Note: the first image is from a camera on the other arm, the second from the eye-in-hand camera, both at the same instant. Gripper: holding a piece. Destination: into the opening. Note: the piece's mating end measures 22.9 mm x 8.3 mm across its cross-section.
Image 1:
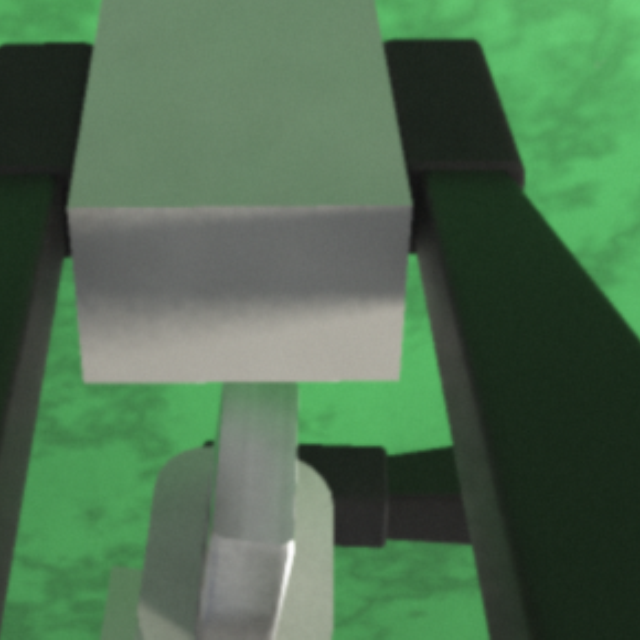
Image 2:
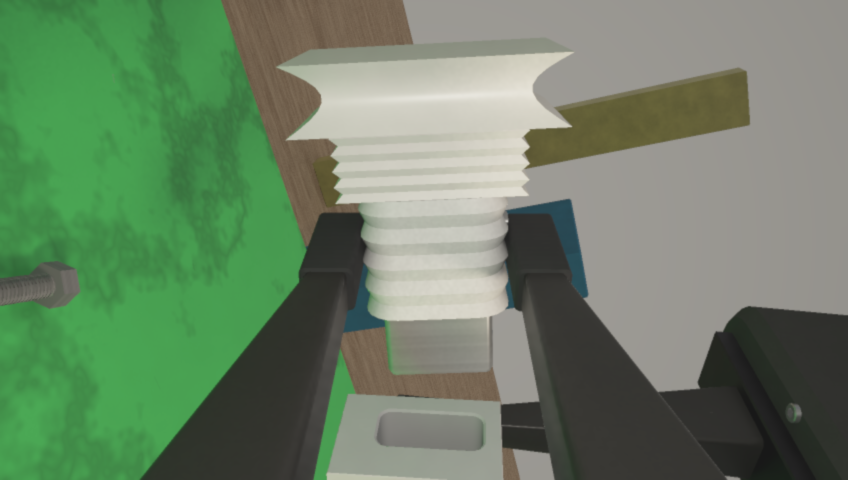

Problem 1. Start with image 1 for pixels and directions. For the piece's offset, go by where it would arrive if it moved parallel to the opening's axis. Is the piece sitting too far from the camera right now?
No
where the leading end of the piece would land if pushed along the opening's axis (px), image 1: [257, 270]
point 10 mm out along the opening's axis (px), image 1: [219, 333]
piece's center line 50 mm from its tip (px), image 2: [430, 142]
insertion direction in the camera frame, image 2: [0.00, 0.88, 0.48]
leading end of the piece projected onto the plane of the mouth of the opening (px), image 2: [440, 440]

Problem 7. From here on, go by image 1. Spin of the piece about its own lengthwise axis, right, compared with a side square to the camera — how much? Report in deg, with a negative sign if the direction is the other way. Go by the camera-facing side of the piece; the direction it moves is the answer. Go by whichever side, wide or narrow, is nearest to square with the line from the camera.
+5
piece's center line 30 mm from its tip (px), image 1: [227, 625]
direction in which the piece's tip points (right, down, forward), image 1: [0.10, -0.80, -0.58]
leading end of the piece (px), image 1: [257, 453]
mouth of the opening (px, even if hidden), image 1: [217, 253]

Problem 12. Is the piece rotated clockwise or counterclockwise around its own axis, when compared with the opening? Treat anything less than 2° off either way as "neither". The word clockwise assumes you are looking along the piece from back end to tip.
counterclockwise
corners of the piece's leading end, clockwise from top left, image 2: [393, 355], [488, 352], [491, 371], [391, 375]

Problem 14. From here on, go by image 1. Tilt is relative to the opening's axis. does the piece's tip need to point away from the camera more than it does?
yes

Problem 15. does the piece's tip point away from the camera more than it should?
no

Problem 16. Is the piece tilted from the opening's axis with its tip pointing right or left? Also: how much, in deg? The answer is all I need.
right, 7°

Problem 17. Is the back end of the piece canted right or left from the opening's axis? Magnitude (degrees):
left, 7°

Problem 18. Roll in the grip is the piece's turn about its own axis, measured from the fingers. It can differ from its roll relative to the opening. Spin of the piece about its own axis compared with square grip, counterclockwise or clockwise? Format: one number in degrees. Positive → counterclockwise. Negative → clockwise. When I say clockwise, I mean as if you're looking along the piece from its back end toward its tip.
0
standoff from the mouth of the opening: 24 mm

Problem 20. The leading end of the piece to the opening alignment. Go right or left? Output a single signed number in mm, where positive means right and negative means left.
-4

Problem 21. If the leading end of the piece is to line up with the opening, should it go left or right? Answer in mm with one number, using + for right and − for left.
-4
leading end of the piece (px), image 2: [440, 363]
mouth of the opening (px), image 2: [430, 428]
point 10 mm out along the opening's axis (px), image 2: [430, 398]
